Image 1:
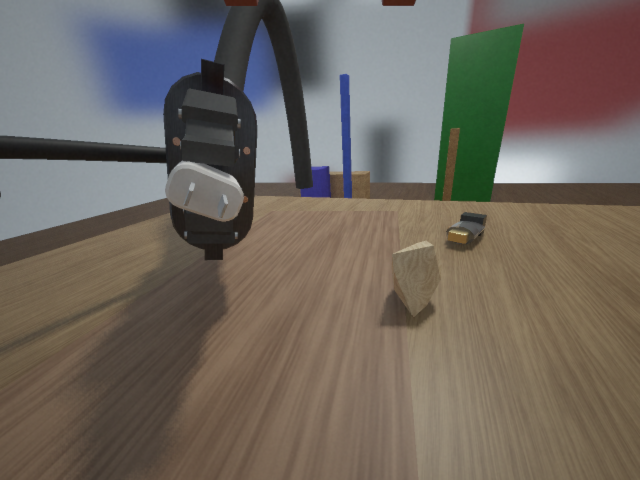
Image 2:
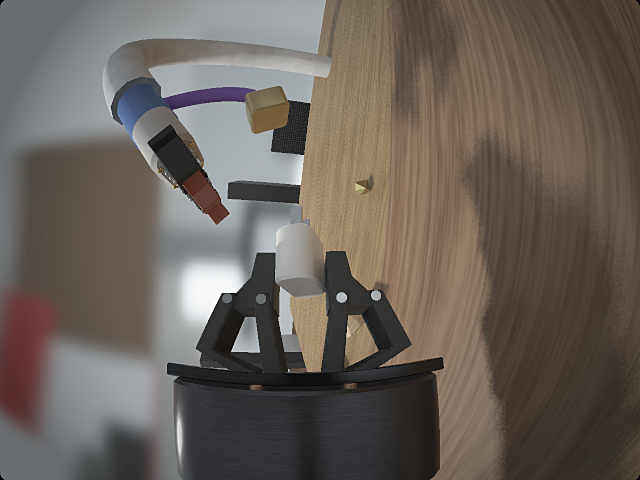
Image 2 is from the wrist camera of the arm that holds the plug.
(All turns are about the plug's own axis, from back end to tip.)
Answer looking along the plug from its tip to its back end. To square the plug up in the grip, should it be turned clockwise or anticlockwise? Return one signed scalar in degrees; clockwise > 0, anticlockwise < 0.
-19.3
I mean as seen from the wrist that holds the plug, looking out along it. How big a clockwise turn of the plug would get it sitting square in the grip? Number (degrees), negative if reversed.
19.3
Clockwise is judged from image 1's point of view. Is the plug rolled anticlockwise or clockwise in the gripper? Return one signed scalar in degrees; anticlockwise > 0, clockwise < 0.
-19.3
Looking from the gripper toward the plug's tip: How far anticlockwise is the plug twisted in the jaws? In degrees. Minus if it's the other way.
19.3
